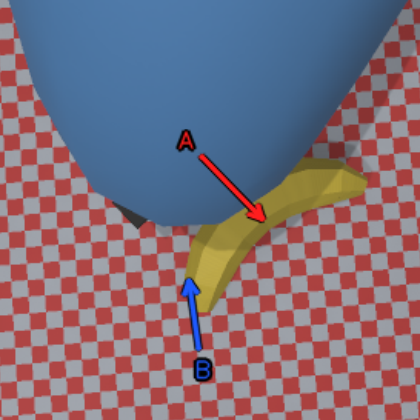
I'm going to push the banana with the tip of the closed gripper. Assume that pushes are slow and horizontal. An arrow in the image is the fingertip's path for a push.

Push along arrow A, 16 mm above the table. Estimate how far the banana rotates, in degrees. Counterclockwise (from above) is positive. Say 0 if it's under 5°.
0
